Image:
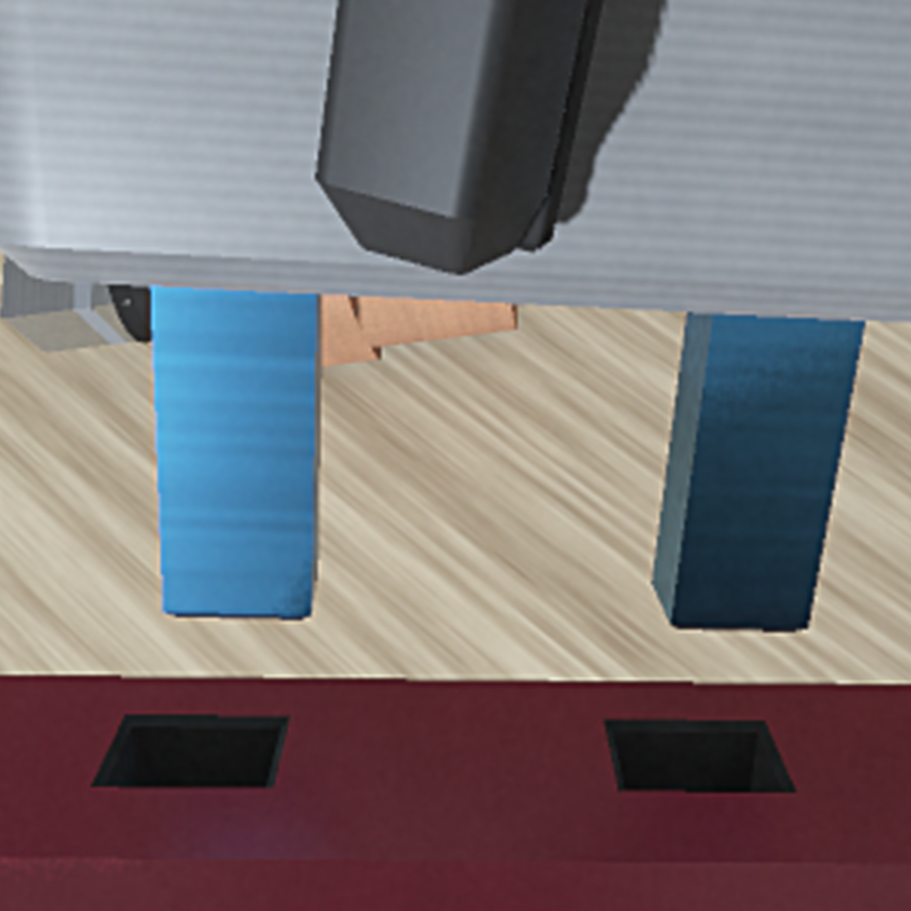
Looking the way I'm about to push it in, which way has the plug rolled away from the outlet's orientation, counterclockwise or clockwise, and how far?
Counterclockwise, 3°.

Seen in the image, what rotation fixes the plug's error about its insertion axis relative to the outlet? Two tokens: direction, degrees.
clockwise 3

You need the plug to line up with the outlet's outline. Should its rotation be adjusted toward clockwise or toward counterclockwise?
It should be adjusted toward clockwise.

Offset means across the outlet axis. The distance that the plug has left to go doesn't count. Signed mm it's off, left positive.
-1.7 mm

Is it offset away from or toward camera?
Away

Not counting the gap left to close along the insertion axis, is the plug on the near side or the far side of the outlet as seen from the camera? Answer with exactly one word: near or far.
far

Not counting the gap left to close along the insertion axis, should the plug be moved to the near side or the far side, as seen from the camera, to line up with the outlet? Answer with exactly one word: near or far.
near

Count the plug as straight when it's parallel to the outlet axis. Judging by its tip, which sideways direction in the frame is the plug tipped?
Left
